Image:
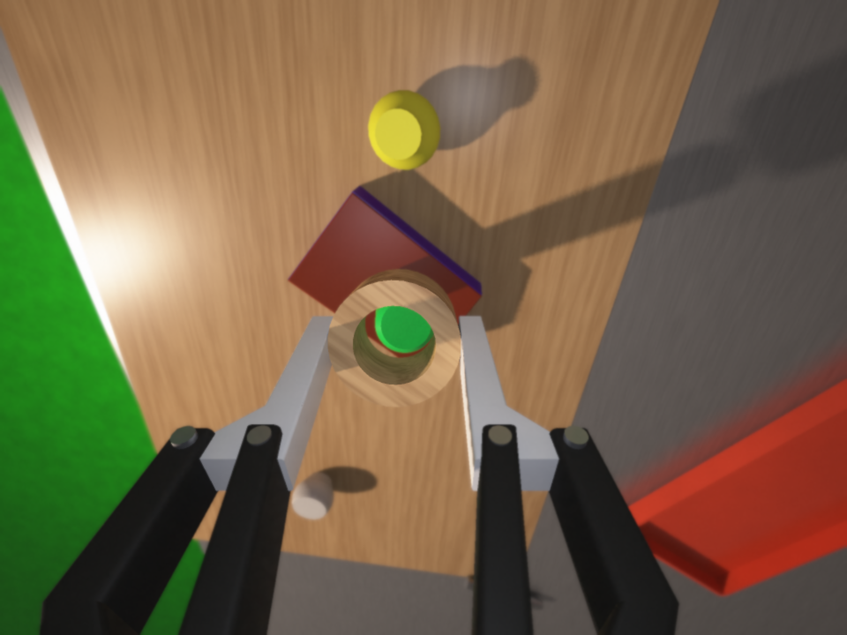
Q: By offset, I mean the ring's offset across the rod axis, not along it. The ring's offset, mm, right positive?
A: -2 mm
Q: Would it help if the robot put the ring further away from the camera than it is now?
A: Yes
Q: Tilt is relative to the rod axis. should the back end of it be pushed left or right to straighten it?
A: right
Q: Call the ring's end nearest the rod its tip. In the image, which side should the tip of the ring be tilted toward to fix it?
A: Left
